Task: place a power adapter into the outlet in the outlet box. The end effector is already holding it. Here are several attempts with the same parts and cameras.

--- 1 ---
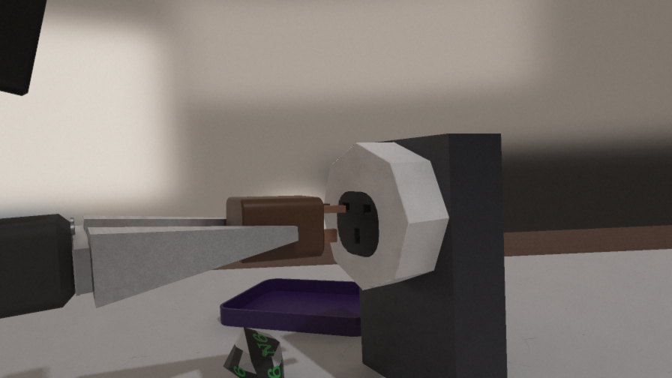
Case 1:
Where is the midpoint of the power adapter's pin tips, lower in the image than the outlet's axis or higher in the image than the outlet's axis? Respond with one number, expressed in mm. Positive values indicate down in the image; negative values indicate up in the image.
-2
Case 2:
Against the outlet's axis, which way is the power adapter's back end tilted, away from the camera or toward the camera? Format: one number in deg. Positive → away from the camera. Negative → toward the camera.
+5.2
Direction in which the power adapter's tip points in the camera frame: [0.90, -0.02, 0.44]
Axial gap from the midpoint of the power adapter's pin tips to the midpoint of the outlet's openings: 8 mm

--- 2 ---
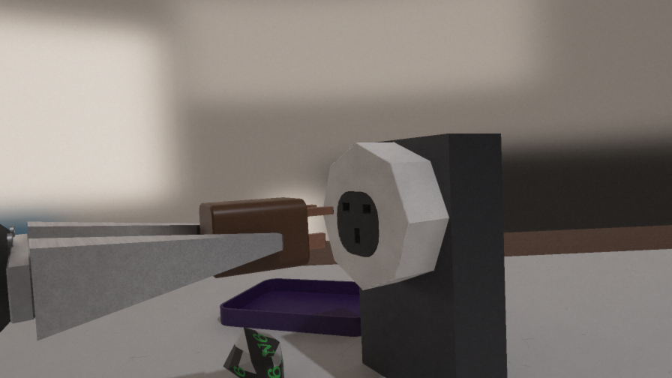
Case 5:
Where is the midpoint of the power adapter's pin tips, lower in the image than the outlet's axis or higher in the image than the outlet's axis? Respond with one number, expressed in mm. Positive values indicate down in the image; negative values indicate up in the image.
-1
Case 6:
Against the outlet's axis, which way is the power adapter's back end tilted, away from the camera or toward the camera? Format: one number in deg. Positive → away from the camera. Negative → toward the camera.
+6.1
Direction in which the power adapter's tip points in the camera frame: [0.90, -0.06, 0.43]
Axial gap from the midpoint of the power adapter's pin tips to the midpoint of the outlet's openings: 29 mm

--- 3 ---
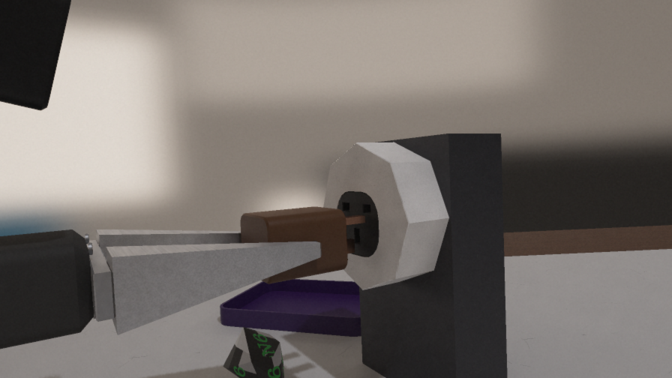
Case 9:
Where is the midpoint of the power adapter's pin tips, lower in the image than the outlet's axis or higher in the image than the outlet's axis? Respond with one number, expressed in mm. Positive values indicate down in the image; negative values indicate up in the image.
+5
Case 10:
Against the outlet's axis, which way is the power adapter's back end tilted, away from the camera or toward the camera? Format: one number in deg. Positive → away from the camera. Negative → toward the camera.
0.0
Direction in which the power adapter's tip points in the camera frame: [0.85, -0.06, 0.52]
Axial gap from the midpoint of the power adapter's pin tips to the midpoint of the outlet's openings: 3 mm

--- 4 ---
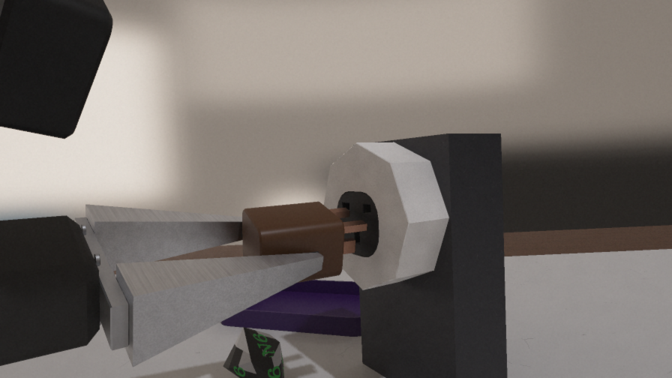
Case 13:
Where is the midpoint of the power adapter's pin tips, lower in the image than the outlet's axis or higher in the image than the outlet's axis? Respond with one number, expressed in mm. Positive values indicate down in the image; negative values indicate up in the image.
+6
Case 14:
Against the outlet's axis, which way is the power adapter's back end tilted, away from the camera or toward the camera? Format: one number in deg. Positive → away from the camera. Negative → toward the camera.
+7.7
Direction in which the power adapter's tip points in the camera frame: [0.91, -0.08, 0.41]
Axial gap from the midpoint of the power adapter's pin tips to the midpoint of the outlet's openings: 4 mm
